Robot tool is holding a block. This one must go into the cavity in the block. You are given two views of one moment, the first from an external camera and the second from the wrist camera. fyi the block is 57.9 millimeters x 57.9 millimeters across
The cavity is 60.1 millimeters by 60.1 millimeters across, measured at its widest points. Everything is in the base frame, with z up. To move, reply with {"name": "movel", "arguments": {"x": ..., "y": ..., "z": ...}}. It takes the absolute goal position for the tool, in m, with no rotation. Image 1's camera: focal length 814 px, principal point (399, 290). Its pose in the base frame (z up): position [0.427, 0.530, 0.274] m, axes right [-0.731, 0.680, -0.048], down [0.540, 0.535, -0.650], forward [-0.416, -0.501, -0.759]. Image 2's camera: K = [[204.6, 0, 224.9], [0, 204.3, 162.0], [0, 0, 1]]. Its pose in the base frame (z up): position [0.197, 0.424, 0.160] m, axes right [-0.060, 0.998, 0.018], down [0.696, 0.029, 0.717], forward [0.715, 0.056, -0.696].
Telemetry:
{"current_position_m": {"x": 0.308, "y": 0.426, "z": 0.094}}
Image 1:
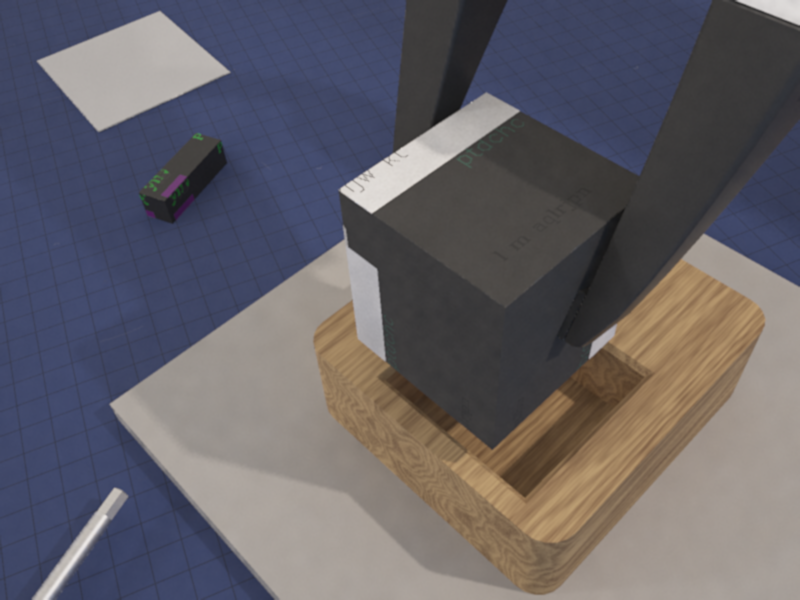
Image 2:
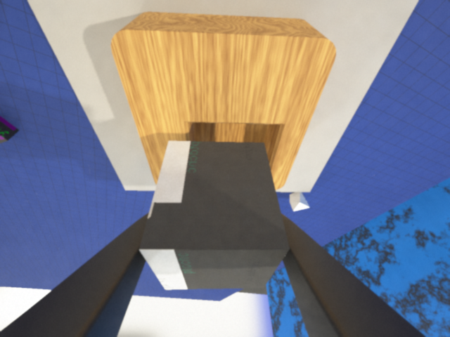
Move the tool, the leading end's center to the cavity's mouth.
{"name": "movel", "arguments": {"x": 0.305, "y": 0.437, "z": 0.082}}

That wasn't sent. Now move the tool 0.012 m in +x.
{"name": "movel", "arguments": {"x": 0.320, "y": 0.426, "z": 0.094}}
